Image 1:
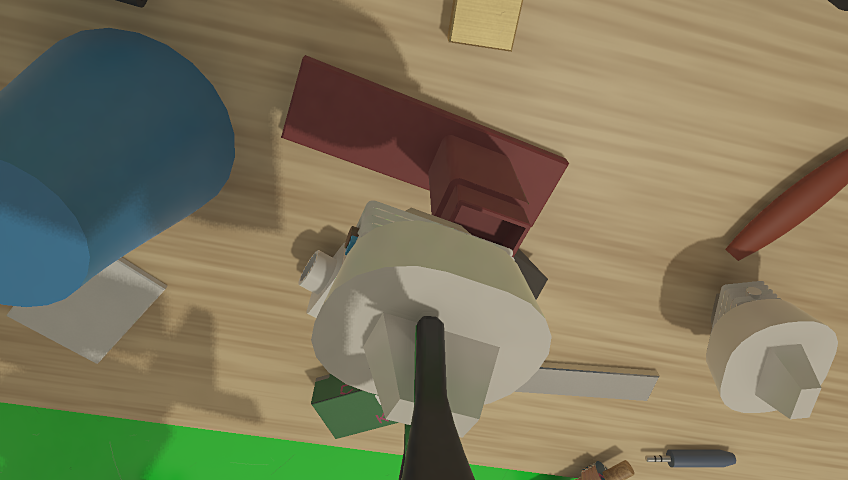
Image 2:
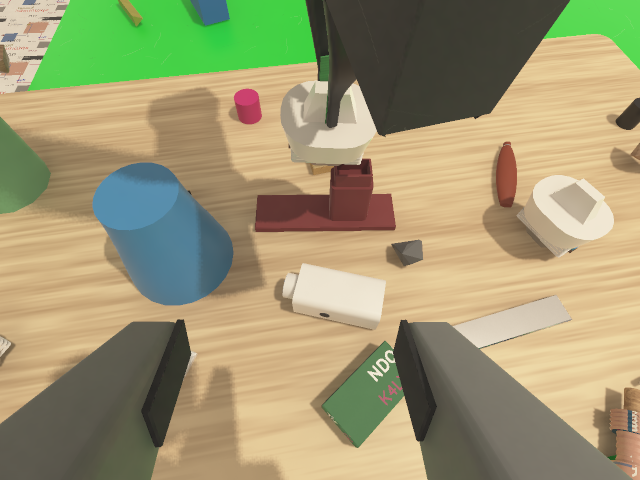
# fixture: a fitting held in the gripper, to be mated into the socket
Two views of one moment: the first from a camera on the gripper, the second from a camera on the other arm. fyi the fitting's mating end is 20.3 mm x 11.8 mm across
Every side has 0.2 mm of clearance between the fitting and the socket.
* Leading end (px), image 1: (429, 227)
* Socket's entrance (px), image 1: (485, 233)
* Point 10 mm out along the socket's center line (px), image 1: (489, 251)
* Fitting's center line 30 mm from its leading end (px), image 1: (430, 308)
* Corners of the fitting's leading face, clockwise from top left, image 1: (411, 207), (460, 225), (447, 247), (399, 230)
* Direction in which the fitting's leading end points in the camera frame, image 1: [0.00, -0.63, 0.77]
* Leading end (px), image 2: (325, 159)
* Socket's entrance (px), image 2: (353, 167)
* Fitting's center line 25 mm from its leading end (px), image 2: (328, 133)
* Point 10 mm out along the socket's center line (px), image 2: (354, 156)
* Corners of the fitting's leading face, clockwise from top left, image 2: (313, 153), (337, 154), (337, 166), (313, 165)
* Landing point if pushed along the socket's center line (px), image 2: (325, 167)
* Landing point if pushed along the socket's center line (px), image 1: (428, 215)
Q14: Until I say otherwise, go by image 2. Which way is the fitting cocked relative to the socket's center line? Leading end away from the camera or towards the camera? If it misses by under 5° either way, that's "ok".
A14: Away
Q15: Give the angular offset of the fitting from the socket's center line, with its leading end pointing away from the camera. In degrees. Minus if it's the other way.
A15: 8
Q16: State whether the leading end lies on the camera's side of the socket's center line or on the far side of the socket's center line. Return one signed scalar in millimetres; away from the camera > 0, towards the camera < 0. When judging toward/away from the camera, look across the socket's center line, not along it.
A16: -2
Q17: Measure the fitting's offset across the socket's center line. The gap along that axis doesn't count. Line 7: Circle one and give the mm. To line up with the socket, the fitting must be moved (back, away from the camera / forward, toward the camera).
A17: Back, away from the camera, 2 mm
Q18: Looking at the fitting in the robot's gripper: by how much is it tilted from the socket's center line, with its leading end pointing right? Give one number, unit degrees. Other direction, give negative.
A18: -3
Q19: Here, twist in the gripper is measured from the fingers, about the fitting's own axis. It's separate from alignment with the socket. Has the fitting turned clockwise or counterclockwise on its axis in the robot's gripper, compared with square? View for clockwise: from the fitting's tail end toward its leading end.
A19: Clockwise
